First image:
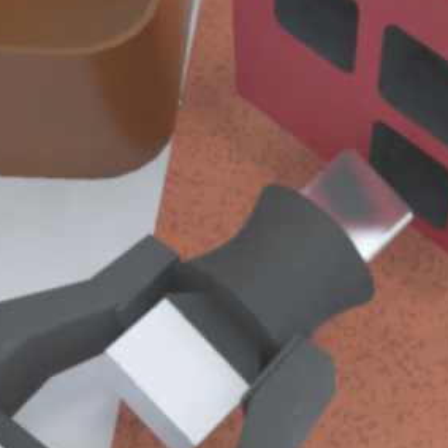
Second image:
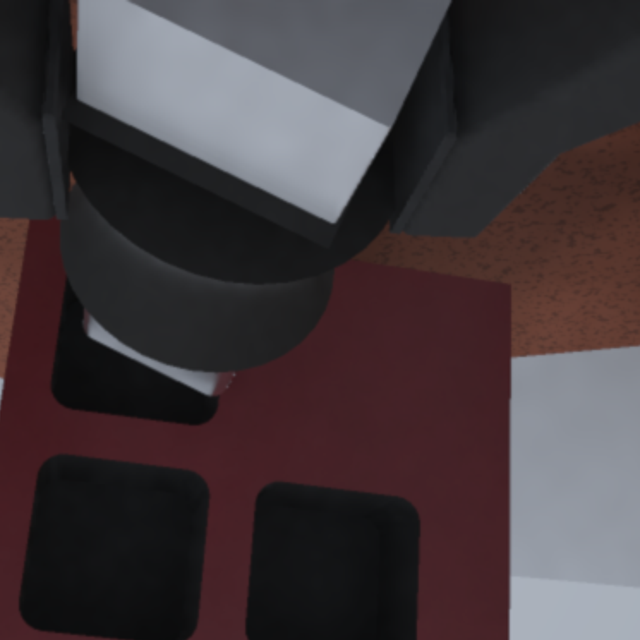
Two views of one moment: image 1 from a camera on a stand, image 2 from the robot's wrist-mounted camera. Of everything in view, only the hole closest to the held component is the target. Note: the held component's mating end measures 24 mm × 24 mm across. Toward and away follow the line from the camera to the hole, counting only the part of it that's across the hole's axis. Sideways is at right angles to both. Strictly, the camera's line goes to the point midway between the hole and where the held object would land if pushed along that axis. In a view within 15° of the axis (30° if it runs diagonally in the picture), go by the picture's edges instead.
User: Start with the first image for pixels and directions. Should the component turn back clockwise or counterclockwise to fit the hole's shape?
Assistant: counterclockwise
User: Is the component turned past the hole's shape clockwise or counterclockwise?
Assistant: clockwise
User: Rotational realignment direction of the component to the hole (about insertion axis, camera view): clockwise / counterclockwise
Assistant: counterclockwise
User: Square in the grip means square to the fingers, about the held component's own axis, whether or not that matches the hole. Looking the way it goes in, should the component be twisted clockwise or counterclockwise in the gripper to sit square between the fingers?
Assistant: It should be twisted counterclockwise in the gripper.
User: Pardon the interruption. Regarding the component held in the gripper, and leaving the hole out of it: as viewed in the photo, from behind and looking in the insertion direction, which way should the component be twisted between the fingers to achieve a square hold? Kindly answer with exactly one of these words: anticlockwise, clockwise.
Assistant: anticlockwise
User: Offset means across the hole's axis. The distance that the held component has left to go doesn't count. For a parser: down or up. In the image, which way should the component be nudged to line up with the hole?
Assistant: down
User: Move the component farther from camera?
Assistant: No
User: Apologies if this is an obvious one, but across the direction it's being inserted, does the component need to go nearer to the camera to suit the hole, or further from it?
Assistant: nearer
